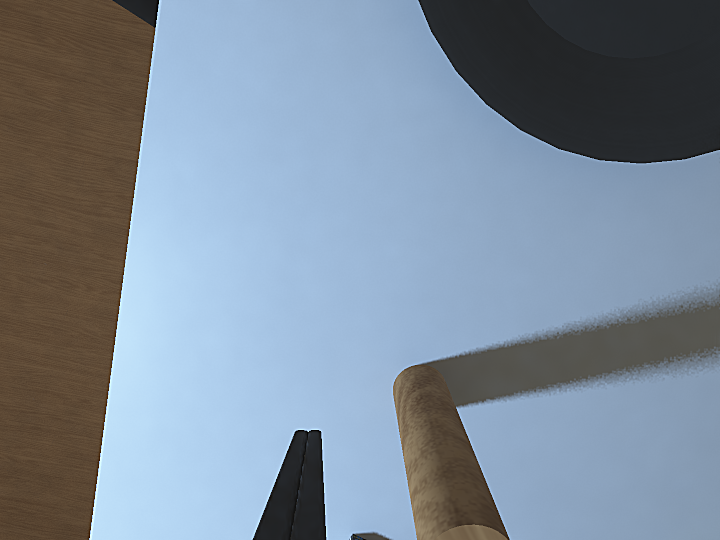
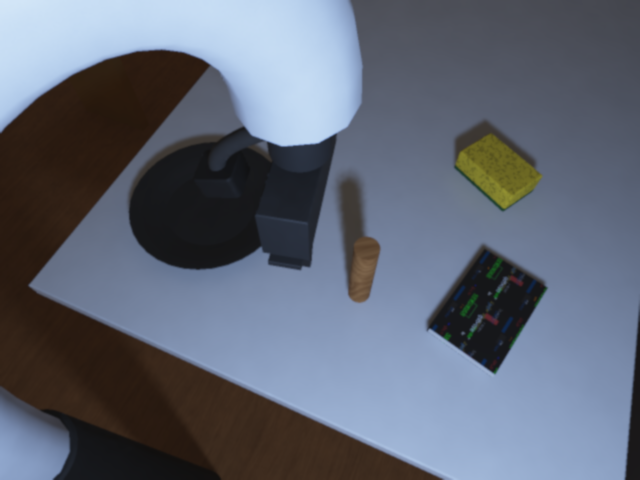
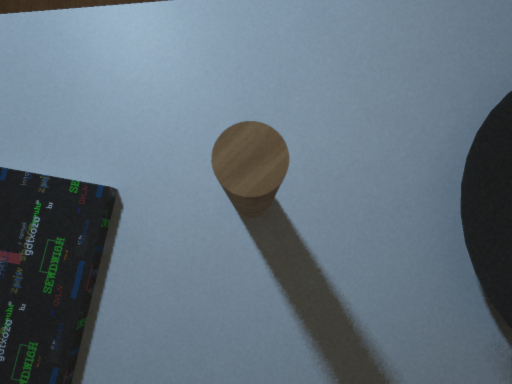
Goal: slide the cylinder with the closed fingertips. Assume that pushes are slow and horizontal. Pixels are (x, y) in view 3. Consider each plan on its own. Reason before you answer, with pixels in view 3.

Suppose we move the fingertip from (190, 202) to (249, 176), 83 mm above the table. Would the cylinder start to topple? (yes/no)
Center of mass: (251, 184)
The push is 83 mm up, and the edge of the base is 14 mm past the center of mass.
Tipping takes table friction over about 0.2, and most tables have more.
Answer: yes

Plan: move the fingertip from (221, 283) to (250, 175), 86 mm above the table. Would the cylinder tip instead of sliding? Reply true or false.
Center of mass: (251, 184)
The push is 86 mm up, and the edge of the base is 14 mm past the center of mass.
Tipping takes table friction over about 0.2, and most tables have more.
Answer: true
